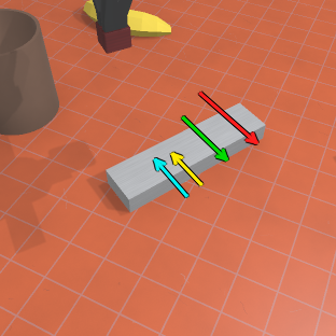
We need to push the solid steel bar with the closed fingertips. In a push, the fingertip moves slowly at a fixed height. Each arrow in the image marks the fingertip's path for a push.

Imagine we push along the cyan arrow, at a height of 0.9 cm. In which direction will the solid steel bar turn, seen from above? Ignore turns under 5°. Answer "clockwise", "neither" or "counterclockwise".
clockwise
